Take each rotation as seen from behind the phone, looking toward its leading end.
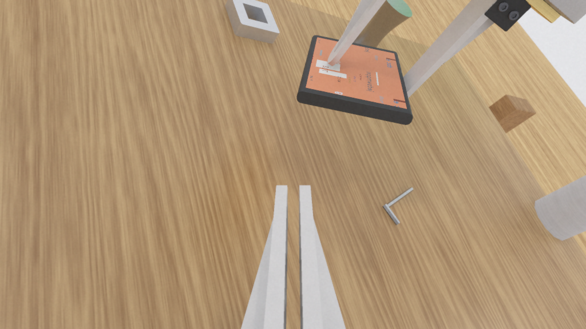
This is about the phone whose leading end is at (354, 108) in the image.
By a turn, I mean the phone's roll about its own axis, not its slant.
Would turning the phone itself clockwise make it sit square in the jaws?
No
